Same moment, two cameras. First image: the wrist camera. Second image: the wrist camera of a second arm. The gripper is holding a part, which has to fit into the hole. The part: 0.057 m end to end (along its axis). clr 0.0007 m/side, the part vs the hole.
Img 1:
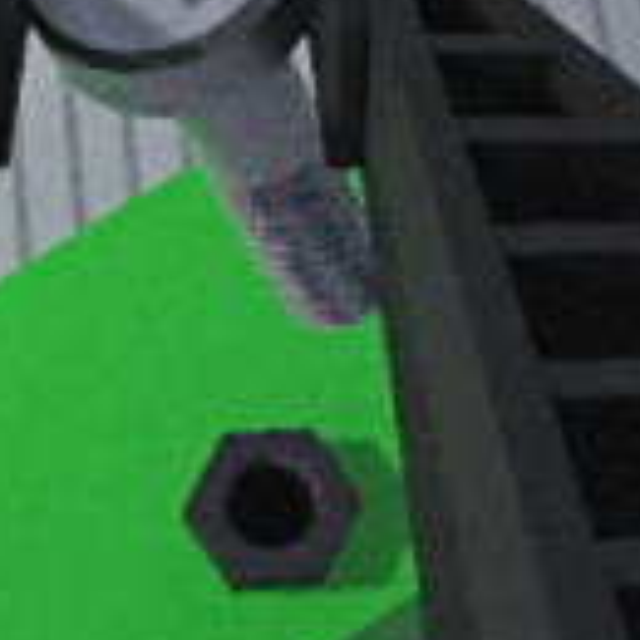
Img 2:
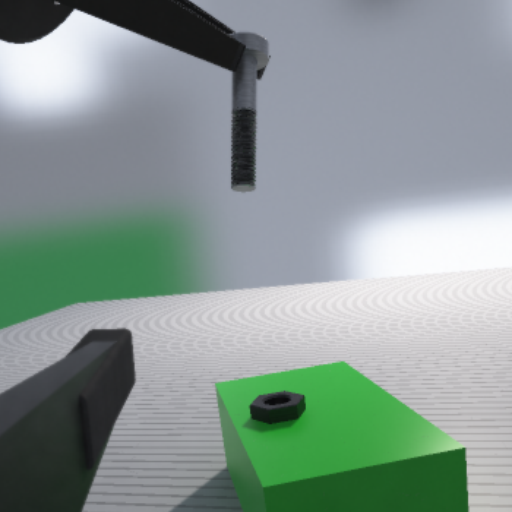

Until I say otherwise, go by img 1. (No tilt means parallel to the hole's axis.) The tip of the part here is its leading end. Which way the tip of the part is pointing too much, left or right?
It points too much to the right.
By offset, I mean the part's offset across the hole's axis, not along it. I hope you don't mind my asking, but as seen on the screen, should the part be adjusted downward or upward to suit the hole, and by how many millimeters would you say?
Upward, 3 mm
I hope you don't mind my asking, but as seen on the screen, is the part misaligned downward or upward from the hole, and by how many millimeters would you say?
Downward, 3 mm
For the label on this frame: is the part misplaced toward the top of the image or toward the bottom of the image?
Bottom
